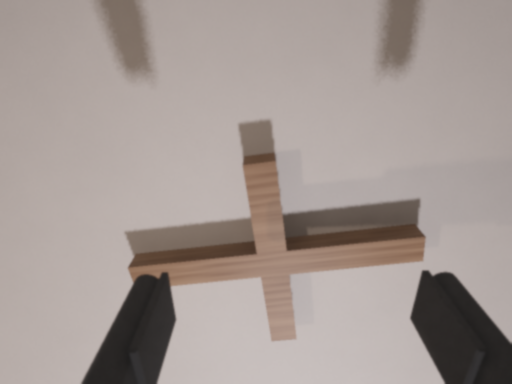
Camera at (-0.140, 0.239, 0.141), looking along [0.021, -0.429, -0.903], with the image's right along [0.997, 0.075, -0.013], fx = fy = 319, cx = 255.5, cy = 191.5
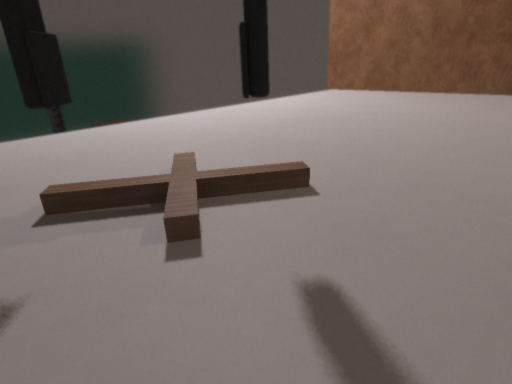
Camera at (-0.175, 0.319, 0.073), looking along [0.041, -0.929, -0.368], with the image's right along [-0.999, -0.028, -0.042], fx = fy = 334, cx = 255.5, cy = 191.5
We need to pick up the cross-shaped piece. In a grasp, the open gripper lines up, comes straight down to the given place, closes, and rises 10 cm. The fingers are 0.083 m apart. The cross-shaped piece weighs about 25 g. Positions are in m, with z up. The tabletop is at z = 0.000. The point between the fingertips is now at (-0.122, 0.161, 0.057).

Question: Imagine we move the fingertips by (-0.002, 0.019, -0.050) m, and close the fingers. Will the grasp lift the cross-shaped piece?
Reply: Yes.

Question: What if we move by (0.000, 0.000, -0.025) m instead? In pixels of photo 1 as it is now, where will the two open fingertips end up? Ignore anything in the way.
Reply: (188, 252) and (388, 250)

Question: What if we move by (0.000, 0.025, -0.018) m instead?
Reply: (182, 209) and (412, 206)
